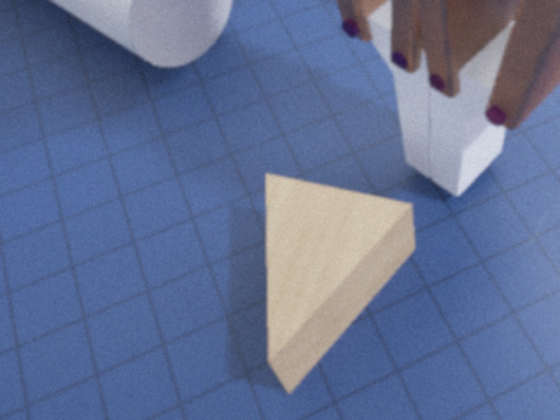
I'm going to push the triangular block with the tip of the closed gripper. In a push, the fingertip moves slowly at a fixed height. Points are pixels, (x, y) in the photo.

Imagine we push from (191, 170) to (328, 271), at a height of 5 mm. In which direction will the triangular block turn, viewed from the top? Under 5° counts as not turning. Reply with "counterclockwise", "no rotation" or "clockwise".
clockwise
